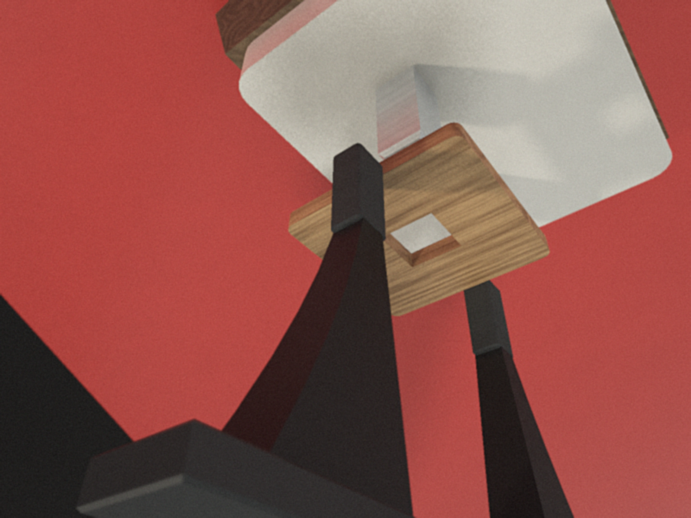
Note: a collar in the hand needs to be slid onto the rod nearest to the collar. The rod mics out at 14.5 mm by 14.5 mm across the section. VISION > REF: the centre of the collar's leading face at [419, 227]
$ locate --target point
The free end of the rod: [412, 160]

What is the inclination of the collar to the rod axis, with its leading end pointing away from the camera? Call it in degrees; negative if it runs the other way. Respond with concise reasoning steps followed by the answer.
If it were straight, the collar would be seen about 48° from end-on
It's seen about 47° from end-on
Its tail end leans 48 - 47 = 1° toward the camera, so its leading end points away from the camera
Final answer: 1
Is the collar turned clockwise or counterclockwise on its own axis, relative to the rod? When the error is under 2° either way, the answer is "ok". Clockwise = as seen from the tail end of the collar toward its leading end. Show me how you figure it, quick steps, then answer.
Across its leading end, its midline runs from [345, 263] to [507, 185]
Matched to the rod, that would run from [345, 263] to [507, 185]
So it's rolled about 0°
Final answer: ok
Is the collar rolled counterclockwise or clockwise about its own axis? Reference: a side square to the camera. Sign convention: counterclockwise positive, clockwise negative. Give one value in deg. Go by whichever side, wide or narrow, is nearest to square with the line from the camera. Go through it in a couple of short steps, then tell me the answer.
Across its leading end, its midline runs from [345, 263] to [507, 185]
Square to the camera, that would run from [326, 237] to [517, 217]
So it's rolled about 28° counterclockwise
Final answer: 28
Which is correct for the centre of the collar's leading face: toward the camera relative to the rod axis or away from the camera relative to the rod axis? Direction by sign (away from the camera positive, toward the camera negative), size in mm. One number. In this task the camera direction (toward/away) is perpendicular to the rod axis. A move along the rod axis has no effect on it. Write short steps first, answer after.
Leading end at [419, 227], rod at [412, 160]
Gap along the axis ≈ 26.4 mm
Pushed straight on, it lands at [413, 160]
Its miss has a component of 0.1 px away from the camera
Scale that way ≈ 2.63 px/mm
Offset = 0.1 / 2.63 = 0.0 mm
Final answer: 0.0
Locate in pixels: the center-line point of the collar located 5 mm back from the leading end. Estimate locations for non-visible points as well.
[421, 241]
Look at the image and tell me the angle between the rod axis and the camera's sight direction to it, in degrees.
41°
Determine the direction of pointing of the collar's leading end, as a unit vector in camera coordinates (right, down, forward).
[0.01, -0.77, 0.64]
